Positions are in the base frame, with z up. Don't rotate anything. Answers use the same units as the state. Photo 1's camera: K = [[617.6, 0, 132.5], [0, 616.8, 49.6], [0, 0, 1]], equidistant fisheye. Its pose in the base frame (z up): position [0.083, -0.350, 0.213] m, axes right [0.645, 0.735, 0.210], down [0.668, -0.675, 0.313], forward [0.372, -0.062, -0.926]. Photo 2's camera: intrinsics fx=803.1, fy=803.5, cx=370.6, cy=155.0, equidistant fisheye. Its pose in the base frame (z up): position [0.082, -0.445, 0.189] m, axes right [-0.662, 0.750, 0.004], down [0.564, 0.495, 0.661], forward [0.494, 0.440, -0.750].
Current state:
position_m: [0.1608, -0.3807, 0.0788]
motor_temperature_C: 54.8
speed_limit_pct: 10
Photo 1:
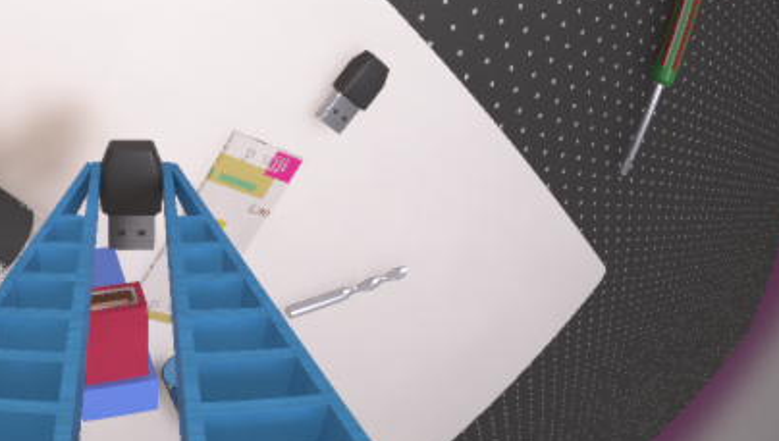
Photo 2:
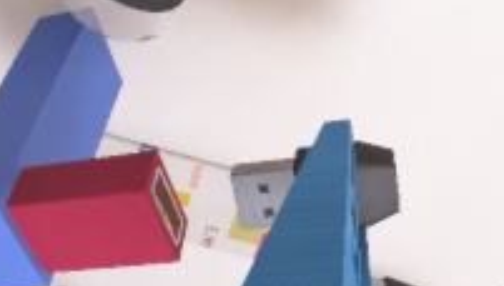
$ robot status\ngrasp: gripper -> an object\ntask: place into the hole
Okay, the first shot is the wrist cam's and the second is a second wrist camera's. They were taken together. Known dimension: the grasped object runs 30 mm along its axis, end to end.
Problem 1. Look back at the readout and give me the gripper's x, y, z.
[0.1608, -0.3807, 0.0788]
